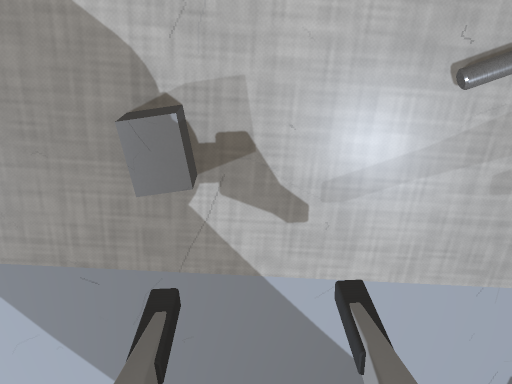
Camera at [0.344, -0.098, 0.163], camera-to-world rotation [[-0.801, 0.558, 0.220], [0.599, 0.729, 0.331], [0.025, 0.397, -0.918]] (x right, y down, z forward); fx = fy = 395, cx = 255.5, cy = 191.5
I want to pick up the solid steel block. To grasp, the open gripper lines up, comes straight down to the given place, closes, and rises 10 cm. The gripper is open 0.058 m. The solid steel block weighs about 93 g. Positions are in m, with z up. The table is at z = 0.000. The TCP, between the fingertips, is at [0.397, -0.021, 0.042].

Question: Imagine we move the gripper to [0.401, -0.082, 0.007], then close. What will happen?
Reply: It's held firmly, and lifts cleanly.

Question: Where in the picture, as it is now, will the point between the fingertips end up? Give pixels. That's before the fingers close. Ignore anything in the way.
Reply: [158, 147]
